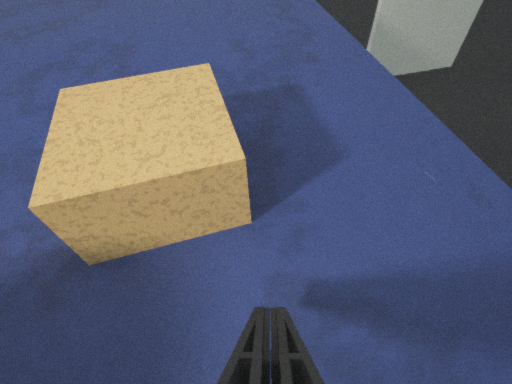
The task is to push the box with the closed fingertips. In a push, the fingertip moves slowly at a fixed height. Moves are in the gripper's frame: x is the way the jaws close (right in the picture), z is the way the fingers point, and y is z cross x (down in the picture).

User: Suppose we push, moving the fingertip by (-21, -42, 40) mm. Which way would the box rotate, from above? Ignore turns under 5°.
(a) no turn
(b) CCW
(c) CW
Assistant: b
